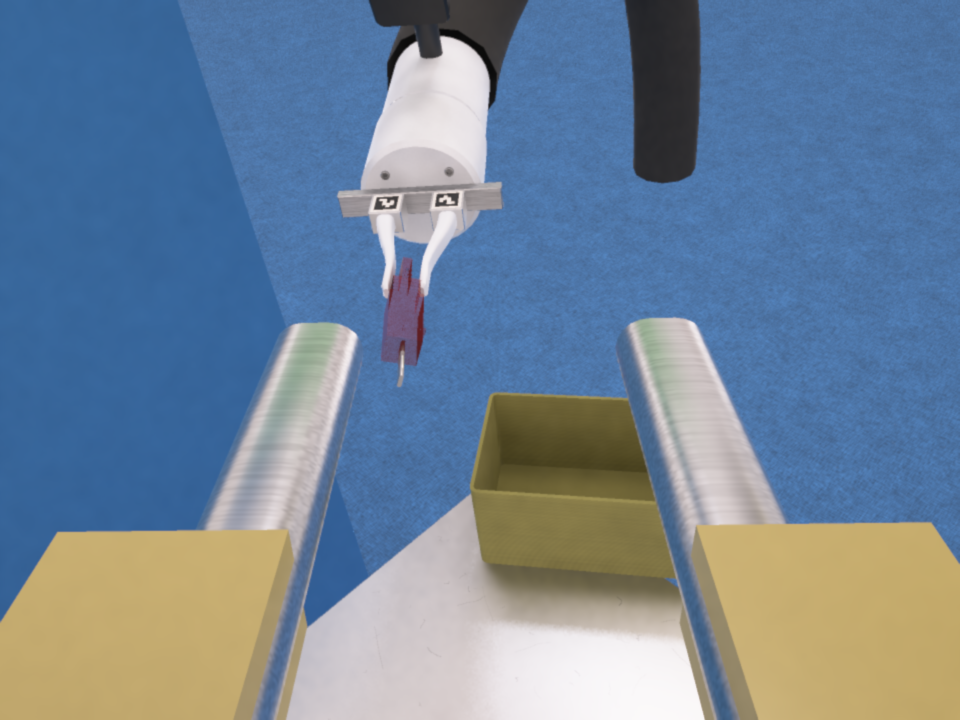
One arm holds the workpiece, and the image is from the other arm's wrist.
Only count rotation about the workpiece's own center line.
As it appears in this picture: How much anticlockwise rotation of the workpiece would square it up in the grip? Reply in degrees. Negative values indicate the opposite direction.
20
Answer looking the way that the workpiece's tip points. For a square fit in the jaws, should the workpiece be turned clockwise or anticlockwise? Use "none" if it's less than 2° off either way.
Clockwise
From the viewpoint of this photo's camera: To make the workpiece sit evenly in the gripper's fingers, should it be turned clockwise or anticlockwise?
Anticlockwise
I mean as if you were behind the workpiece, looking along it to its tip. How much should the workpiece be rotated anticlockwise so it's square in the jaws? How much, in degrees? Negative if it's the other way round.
-20
